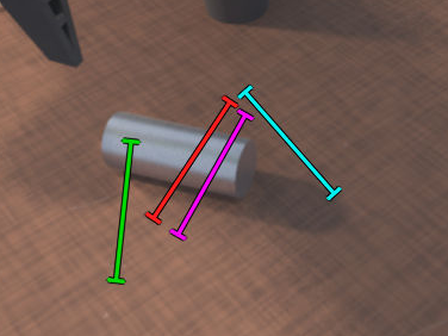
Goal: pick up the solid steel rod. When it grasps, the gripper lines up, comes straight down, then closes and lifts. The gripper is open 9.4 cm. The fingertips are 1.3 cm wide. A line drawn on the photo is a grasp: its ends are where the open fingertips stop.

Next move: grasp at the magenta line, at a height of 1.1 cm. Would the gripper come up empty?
No.
